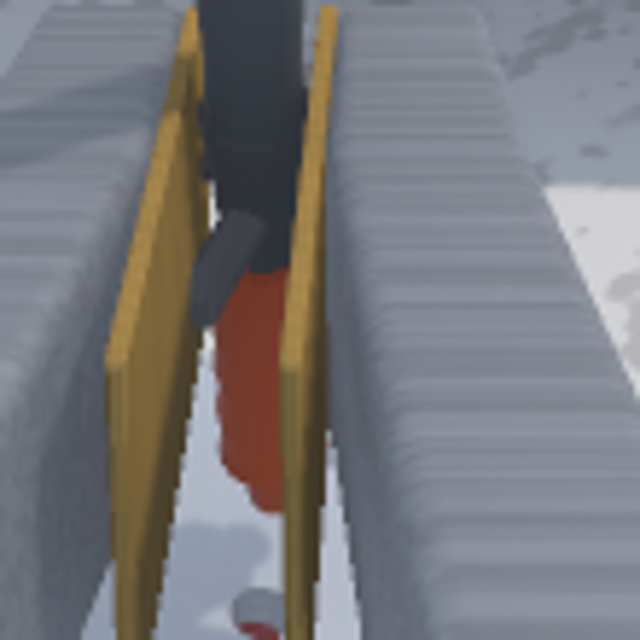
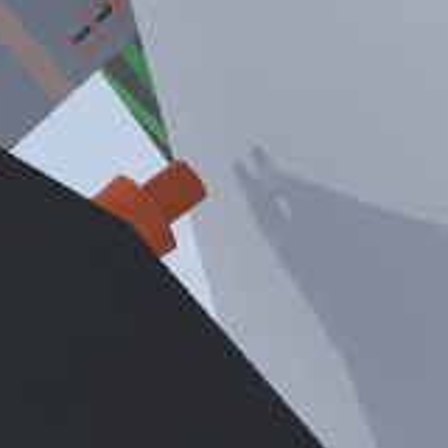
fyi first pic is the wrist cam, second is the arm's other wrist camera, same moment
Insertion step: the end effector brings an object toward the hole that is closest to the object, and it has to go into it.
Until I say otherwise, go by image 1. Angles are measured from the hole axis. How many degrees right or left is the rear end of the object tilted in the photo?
9° left.

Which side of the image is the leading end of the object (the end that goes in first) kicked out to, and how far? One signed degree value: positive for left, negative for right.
-9°

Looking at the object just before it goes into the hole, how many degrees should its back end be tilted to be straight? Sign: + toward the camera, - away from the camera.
-6°

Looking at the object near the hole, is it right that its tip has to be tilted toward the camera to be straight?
Yes

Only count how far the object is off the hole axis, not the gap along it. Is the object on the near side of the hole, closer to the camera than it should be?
No

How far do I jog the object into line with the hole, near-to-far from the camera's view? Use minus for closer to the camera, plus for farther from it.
-7 mm
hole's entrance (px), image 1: [262, 613]
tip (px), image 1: [277, 493]
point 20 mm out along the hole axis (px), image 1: [309, 372]
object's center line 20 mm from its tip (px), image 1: [264, 267]
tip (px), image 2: [191, 178]
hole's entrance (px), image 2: [267, 172]
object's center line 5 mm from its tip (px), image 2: [139, 216]
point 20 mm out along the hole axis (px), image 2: [20, 289]
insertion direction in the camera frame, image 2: [0.91, -0.40, 0.15]
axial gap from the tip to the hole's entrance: 0.003 m
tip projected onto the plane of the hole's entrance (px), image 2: [231, 160]
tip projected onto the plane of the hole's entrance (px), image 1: [269, 531]

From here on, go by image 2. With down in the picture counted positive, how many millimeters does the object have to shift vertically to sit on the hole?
2 mm

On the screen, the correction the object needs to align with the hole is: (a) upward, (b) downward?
(b) downward
